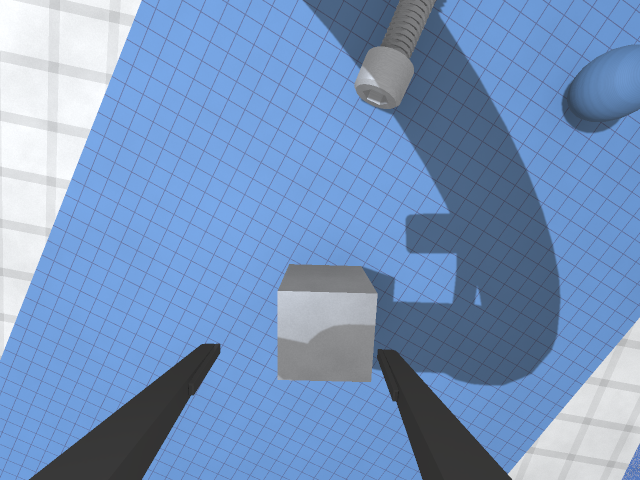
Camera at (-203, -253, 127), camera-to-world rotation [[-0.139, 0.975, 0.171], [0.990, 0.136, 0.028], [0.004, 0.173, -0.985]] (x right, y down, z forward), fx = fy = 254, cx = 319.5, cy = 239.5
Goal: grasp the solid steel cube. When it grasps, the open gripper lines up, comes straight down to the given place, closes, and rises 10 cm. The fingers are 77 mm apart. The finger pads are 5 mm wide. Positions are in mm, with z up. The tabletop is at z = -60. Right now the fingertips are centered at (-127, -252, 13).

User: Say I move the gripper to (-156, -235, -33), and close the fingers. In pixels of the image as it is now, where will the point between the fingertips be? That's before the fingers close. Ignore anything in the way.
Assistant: (335, 271)

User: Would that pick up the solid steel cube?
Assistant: No.

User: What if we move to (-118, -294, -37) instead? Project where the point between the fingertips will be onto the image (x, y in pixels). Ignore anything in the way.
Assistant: (242, 311)
